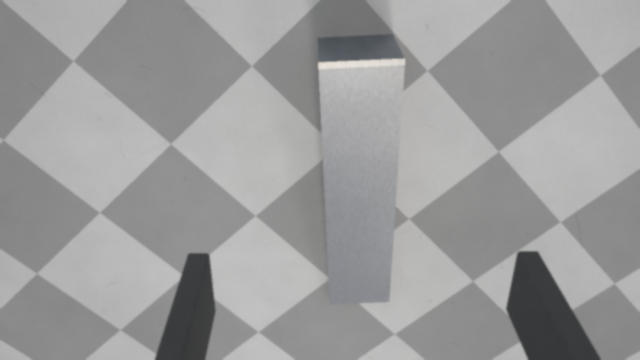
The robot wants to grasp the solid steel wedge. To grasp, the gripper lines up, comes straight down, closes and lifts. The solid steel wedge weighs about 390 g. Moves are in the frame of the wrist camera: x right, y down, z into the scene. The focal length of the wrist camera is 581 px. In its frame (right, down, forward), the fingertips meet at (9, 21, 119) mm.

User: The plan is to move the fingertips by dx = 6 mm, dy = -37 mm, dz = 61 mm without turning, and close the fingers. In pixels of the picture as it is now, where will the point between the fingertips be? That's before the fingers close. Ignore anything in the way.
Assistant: (367, 127)

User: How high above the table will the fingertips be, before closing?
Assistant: 35 mm

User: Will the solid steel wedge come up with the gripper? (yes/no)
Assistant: no

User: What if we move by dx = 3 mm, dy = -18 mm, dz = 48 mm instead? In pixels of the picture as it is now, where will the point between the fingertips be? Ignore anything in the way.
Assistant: (359, 188)

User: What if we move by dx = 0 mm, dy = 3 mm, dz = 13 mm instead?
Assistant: (358, 285)

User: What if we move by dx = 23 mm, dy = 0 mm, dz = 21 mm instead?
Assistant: (451, 265)

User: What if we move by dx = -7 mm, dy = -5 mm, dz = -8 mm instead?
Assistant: (326, 263)

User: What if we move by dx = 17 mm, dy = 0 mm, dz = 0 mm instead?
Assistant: (444, 280)
